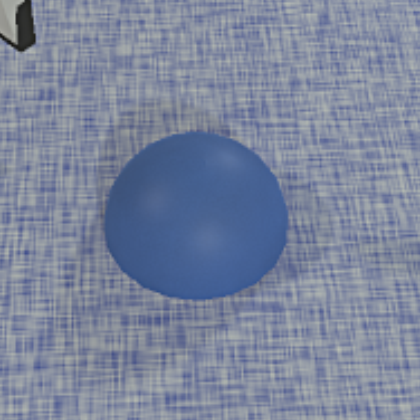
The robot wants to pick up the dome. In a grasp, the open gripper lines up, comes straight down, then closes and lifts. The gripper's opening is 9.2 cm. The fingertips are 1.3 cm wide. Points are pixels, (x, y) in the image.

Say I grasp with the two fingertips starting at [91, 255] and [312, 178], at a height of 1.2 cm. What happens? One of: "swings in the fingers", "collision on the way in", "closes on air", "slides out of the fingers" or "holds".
holds
